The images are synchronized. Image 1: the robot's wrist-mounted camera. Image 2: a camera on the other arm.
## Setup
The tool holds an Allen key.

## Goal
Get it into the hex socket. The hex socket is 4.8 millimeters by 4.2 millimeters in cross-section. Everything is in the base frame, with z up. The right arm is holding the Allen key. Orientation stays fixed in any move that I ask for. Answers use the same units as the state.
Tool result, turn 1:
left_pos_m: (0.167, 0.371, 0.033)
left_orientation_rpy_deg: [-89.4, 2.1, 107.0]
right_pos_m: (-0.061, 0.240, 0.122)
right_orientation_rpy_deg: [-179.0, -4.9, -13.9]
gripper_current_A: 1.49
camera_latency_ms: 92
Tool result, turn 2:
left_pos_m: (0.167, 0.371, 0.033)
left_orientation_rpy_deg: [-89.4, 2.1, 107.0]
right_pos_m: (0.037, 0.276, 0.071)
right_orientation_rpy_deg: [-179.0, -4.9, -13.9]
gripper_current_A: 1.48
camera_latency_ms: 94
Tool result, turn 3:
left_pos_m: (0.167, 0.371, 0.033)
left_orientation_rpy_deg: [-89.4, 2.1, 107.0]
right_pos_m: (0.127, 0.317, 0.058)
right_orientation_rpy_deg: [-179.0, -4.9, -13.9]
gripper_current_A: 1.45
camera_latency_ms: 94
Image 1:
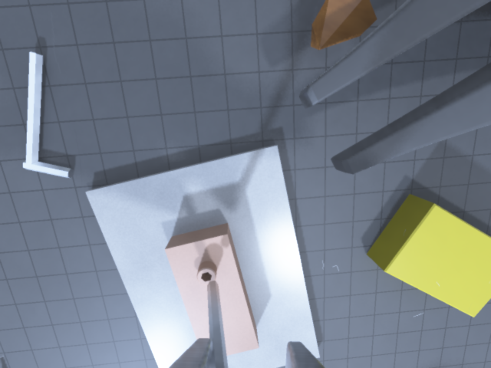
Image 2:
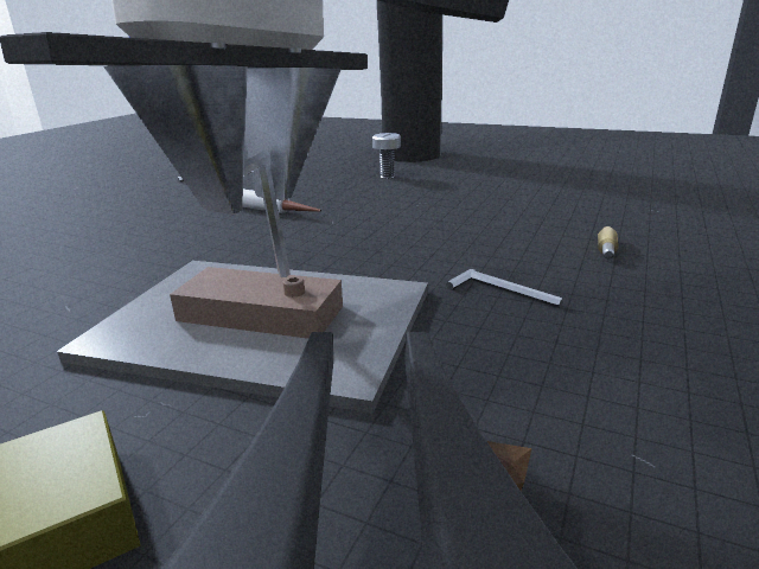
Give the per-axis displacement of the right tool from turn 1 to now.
(0.188, 0.077, -0.064)
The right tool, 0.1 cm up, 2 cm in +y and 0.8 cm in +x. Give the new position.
(0.135, 0.337, 0.059)
